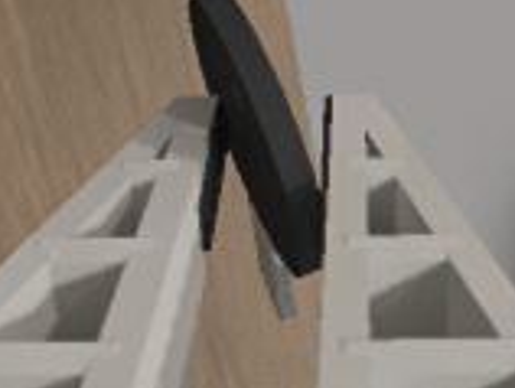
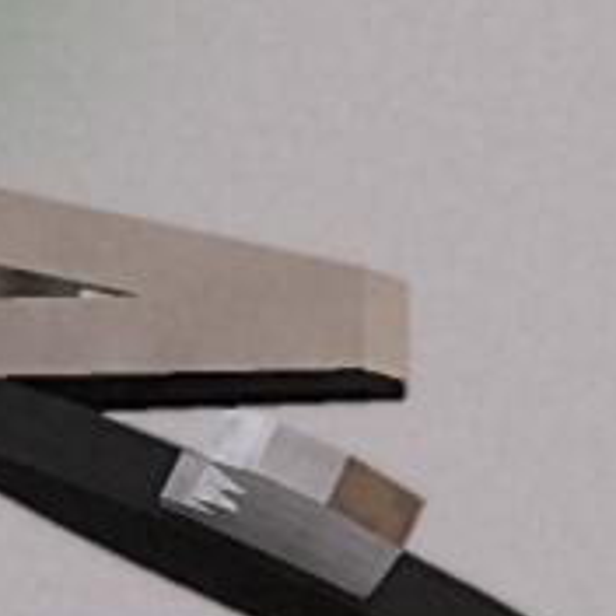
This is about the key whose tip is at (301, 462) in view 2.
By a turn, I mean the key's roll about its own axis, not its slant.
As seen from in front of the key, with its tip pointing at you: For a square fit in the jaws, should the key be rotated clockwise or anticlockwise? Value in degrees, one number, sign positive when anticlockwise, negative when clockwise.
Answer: 24
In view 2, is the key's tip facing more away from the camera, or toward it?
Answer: toward
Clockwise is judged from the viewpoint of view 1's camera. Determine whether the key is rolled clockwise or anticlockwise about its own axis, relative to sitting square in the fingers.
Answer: anticlockwise
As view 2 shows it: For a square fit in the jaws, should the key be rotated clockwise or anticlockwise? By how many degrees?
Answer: anticlockwise, 24°
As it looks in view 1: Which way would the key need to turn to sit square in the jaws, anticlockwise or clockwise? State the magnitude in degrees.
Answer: clockwise, 24°
